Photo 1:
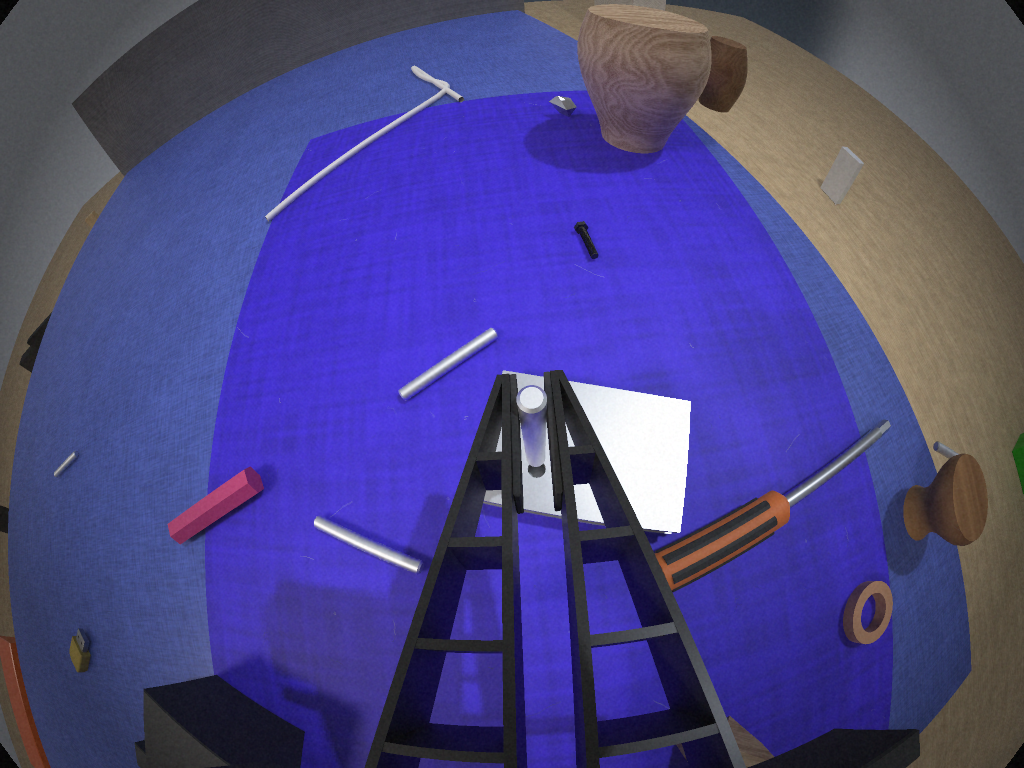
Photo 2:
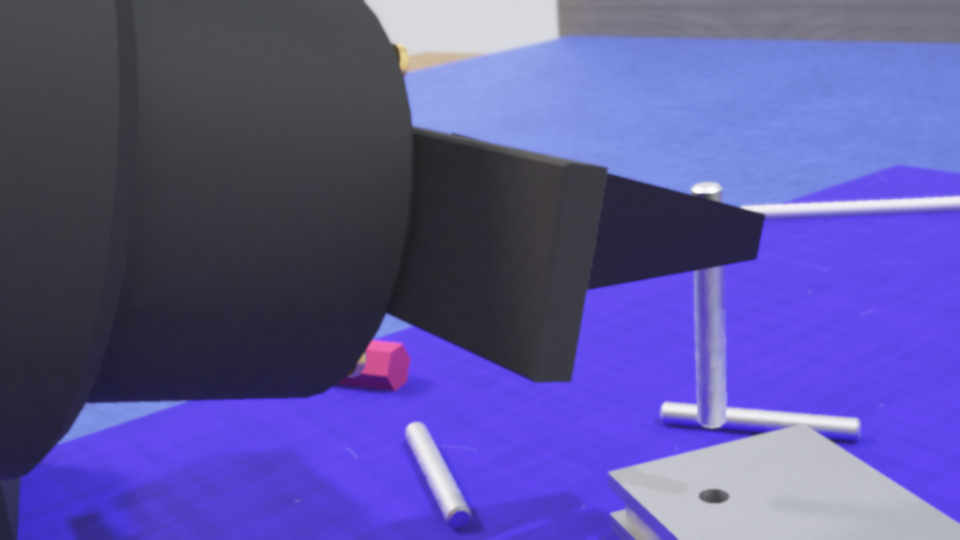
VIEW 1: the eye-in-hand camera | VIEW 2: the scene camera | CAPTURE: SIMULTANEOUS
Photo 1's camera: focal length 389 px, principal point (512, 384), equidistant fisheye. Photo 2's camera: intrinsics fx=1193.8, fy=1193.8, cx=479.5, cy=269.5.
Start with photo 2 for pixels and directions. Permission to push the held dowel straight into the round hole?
Yes. It's lined up and straight, so slide it straight in.
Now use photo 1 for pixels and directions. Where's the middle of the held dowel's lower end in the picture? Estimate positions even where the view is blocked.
(535, 458)
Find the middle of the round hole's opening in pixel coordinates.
(536, 468)
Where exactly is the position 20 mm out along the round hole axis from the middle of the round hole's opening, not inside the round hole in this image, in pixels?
(535, 454)
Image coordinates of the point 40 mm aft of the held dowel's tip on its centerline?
(532, 409)
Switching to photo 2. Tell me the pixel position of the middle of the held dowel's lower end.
(712, 423)
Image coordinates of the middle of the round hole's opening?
(713, 496)
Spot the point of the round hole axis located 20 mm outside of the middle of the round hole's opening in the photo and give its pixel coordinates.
(711, 400)
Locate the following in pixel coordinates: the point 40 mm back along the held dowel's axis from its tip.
(707, 219)
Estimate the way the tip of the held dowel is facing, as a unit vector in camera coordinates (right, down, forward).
[0.08, 0.95, 0.30]
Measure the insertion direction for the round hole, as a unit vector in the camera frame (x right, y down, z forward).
[0.08, 0.95, 0.30]
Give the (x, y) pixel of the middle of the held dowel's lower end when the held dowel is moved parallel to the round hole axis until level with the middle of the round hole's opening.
(713, 496)
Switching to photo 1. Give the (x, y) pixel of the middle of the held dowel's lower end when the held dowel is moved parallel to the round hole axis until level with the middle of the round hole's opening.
(536, 468)
